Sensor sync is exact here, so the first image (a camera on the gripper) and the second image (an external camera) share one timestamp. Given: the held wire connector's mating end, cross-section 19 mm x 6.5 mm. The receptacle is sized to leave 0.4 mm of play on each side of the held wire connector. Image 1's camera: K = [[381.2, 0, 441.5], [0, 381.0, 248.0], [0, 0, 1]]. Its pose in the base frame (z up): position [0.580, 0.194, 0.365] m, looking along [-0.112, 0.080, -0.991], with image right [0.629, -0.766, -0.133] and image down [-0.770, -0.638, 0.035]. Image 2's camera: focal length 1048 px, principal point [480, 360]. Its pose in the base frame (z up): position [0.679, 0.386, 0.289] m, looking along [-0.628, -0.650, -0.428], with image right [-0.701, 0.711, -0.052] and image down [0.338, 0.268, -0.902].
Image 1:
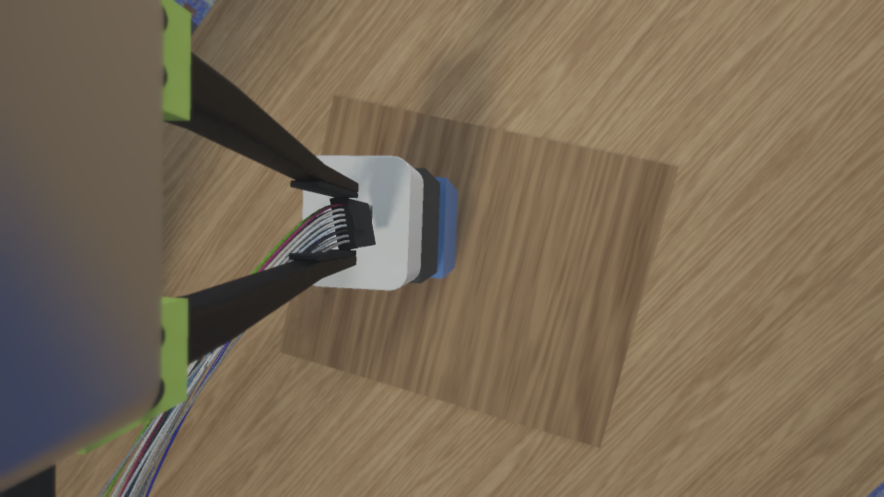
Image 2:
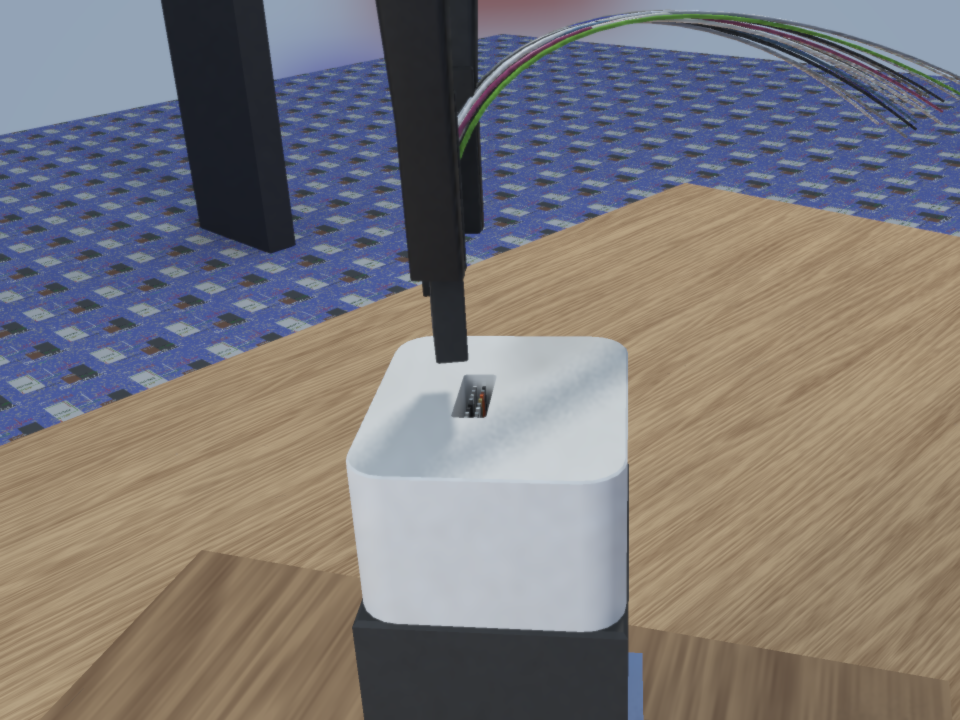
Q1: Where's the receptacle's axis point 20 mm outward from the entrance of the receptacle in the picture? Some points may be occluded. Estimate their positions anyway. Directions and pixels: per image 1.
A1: [349, 224]
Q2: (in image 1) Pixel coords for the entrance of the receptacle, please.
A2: [364, 225]
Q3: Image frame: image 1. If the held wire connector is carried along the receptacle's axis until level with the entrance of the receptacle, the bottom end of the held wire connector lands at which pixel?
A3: [373, 225]
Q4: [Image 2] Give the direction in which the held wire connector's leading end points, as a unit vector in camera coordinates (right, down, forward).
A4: [0.05, 0.90, 0.43]
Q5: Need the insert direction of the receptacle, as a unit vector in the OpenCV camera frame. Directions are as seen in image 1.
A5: [0.13, -0.04, 0.99]
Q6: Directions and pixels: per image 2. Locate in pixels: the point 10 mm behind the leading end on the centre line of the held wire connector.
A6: [446, 298]
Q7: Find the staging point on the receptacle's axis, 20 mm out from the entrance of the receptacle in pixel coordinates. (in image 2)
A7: [469, 307]
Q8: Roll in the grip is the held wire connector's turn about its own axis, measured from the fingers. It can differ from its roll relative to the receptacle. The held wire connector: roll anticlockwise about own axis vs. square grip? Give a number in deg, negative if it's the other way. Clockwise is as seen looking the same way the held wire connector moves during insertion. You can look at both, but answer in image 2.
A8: 12
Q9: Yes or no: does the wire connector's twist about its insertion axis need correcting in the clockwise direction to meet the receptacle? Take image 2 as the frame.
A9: Yes
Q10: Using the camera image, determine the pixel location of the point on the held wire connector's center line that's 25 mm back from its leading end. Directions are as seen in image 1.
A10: [343, 223]
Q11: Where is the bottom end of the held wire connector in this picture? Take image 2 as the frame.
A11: [449, 343]
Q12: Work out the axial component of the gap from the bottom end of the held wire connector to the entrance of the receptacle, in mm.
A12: 11.9 mm
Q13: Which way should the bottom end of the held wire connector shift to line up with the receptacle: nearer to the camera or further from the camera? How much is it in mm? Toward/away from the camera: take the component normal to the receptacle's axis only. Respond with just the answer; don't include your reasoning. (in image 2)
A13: Nearer, 0.8 mm
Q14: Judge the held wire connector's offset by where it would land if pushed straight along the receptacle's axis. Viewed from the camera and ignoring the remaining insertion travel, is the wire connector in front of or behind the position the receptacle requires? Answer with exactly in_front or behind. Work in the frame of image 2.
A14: behind
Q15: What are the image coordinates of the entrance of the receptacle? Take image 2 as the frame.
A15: [474, 395]
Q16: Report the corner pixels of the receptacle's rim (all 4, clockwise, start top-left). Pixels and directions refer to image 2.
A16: [464, 374], [497, 374], [486, 418], [450, 417]
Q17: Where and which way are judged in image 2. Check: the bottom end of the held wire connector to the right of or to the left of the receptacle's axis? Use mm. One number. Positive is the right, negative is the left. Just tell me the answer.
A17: -4.5
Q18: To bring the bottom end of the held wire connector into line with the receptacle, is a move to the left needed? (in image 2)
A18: No
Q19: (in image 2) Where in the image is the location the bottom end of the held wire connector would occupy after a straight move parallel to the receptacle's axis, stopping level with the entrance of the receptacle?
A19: [453, 394]
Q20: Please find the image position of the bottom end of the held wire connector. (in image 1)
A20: [365, 225]
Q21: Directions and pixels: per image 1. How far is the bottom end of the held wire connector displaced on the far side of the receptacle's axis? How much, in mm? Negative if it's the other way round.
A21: -4.5
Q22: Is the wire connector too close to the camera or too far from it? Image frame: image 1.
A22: Too close
